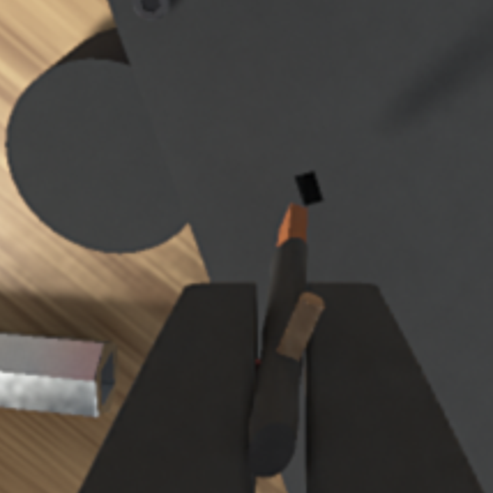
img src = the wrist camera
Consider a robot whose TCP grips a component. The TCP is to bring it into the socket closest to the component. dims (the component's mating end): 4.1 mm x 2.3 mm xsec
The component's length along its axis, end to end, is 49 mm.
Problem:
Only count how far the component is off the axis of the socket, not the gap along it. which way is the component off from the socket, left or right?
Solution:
left
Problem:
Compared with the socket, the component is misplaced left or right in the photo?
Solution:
Left
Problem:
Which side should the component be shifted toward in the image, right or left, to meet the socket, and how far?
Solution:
Right, 2.1 mm
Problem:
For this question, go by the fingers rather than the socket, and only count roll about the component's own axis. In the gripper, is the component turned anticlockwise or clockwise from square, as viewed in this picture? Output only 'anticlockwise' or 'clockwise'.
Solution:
clockwise
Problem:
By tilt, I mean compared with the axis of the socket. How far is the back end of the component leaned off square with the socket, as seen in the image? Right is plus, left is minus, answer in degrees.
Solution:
-2°
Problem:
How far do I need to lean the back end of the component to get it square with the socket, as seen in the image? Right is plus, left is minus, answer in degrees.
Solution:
2°
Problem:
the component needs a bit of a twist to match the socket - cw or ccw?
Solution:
ccw
